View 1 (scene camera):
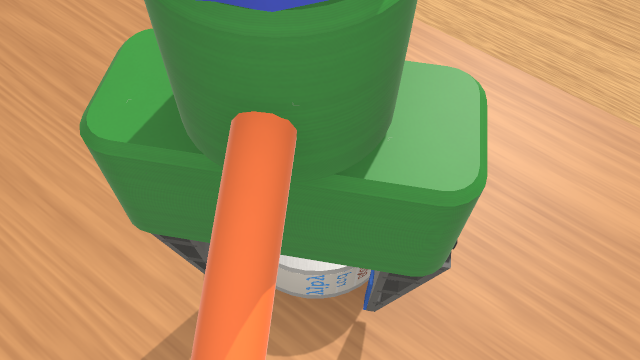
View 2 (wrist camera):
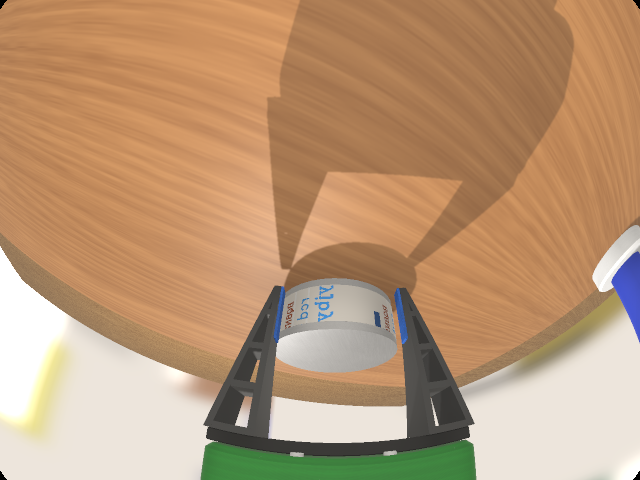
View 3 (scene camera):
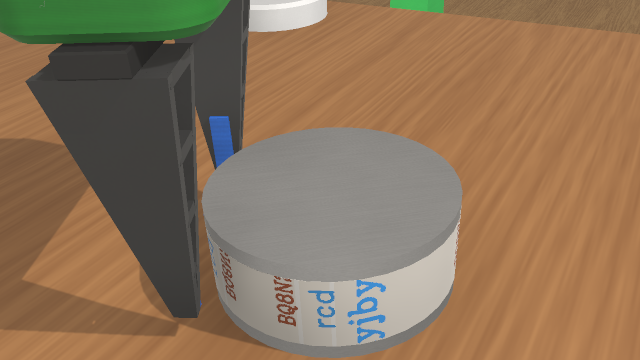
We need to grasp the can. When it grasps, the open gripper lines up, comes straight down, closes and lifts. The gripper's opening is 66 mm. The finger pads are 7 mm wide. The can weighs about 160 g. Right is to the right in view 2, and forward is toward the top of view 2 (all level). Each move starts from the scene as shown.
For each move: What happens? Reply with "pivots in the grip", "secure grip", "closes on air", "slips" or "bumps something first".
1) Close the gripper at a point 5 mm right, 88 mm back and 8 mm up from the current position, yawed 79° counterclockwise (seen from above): bumps something first
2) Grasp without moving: slips
